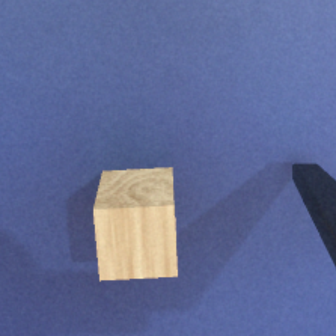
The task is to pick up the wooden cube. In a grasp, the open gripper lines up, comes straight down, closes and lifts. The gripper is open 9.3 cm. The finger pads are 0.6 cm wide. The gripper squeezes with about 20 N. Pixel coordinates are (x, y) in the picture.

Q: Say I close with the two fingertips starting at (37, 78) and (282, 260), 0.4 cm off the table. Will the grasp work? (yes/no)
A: no
